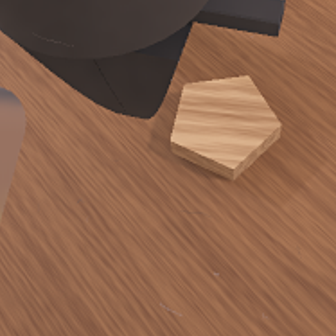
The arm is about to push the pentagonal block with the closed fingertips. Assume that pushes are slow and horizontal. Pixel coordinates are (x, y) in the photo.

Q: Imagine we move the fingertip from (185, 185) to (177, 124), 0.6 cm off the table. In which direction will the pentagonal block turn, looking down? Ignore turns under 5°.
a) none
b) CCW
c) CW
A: c

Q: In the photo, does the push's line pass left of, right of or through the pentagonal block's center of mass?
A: Left of it
